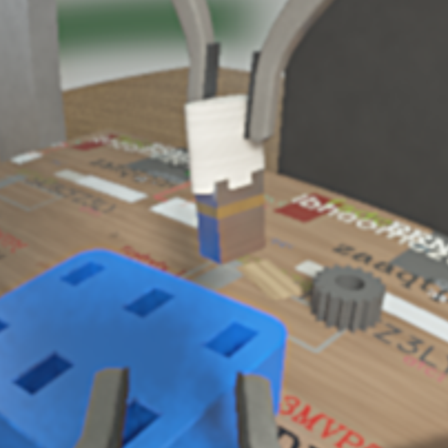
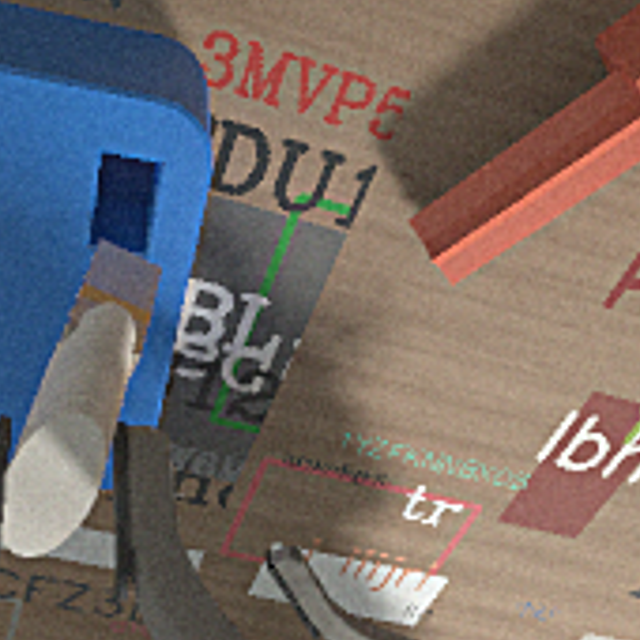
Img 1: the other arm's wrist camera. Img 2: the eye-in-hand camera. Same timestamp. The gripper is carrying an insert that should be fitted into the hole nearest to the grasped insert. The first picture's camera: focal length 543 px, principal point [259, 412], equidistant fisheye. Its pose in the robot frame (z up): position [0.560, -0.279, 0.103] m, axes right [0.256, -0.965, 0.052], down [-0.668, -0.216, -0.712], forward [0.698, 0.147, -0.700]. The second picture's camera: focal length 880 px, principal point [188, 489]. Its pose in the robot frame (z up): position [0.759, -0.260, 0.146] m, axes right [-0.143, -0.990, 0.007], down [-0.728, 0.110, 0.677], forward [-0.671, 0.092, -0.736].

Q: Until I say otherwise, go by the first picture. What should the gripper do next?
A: Tilt the insert's back end 5 degrees right and 4 degrees closer to the camera, pivoting on its tip. Turn it 14 degrees counterclockwise, as seen from its back end. Then slide it straight in.

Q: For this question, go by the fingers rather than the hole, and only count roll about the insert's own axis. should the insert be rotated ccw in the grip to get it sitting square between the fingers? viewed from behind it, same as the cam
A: yes
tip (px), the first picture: [233, 252]
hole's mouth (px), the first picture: [231, 337]
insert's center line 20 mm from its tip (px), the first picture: [229, 186]
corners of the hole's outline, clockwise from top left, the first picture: [202, 344], [234, 319], [260, 330], [228, 356]
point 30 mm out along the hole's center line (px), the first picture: [234, 254]
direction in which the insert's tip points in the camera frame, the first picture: [0.03, 0.75, 0.66]
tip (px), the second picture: [112, 296]
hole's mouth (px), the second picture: [123, 206]
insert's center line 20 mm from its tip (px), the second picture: [87, 371]
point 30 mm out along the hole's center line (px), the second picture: [114, 294]
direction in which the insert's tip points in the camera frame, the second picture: [0.09, -0.66, 0.75]
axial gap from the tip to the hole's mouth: 31 mm
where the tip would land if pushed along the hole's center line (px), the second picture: [122, 206]
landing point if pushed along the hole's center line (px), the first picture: [231, 337]

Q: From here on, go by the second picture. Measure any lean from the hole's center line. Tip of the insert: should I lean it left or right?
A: Left.

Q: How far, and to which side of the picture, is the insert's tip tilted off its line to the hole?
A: 6° to the right
